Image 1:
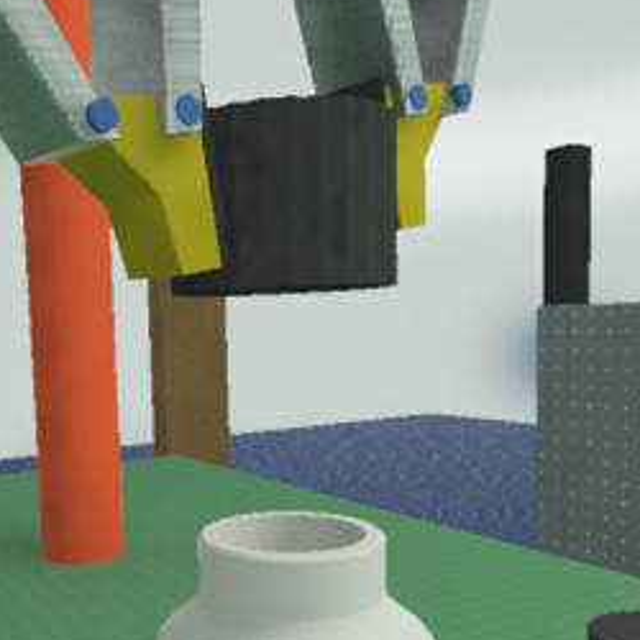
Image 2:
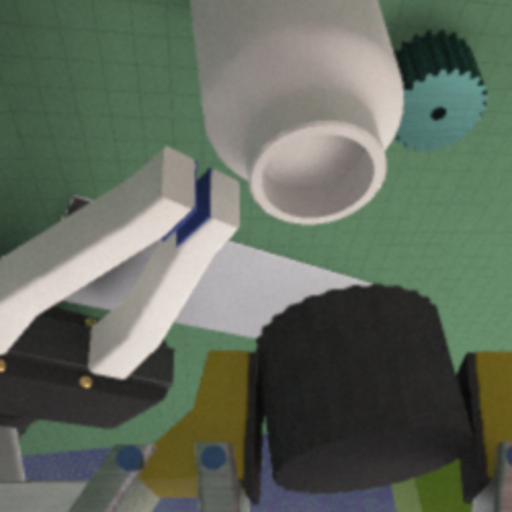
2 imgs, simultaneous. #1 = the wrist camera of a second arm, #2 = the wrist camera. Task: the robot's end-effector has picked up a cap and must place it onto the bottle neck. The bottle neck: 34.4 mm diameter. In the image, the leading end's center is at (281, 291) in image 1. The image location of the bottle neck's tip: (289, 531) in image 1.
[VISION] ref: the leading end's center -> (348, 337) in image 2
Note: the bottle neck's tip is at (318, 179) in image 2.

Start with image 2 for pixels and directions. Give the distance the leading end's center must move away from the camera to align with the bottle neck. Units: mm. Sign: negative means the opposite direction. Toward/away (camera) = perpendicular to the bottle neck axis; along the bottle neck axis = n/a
0.1

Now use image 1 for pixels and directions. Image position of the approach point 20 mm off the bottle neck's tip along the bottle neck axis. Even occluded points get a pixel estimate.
(287, 426)

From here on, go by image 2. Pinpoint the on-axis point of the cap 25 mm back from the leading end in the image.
(370, 445)

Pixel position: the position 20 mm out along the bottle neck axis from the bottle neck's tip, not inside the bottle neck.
(332, 244)

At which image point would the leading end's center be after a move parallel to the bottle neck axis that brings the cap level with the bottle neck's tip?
(316, 179)

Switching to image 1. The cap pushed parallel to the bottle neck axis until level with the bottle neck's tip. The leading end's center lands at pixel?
(287, 532)
